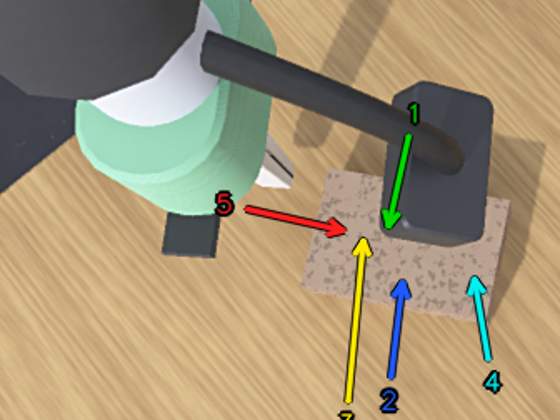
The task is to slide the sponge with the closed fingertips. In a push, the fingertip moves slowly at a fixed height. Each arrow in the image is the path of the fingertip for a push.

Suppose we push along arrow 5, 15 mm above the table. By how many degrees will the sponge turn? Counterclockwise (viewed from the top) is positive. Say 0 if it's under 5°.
0
